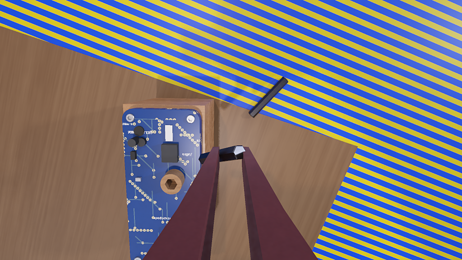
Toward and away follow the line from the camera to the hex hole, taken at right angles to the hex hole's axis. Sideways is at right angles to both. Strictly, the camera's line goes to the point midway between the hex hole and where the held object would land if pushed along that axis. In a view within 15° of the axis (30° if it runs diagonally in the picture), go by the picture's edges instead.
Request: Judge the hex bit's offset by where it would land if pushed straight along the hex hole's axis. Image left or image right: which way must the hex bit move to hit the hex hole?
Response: Image left

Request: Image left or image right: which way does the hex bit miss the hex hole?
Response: Image right

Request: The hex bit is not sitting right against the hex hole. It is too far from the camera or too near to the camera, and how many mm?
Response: Too near to the camera, by 24.1 mm.

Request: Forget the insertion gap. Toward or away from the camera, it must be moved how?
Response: Away from the camera

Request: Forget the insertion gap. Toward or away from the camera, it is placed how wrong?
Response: Too much toward the camera

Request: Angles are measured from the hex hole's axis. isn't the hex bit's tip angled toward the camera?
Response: no

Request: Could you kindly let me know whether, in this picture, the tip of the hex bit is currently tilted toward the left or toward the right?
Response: The tip is tilted toward the left.
